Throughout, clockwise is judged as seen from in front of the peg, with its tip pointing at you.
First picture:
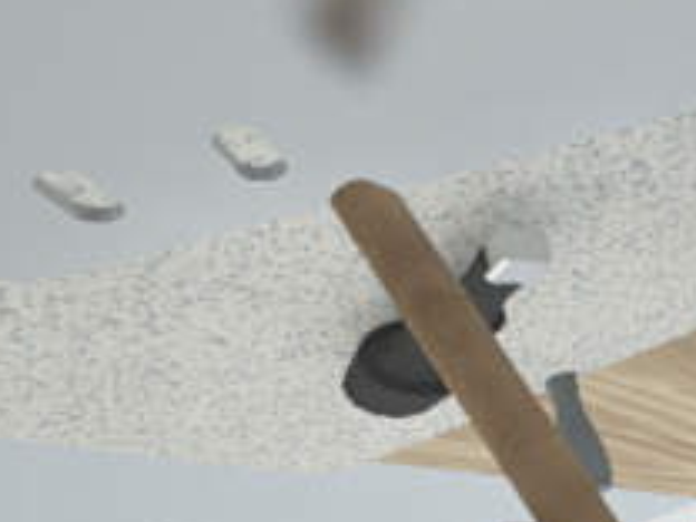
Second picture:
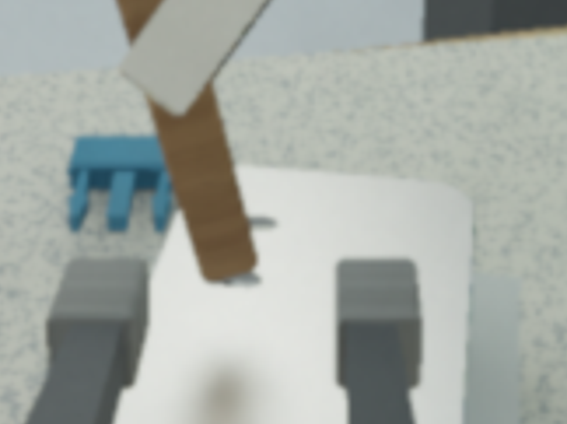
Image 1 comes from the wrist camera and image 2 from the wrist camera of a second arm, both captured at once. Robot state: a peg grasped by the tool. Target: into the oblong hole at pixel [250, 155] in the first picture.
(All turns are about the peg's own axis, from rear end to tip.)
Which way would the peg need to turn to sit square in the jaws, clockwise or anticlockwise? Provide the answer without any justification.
anticlockwise

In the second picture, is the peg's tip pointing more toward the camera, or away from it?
away

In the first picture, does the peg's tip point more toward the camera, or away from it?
away
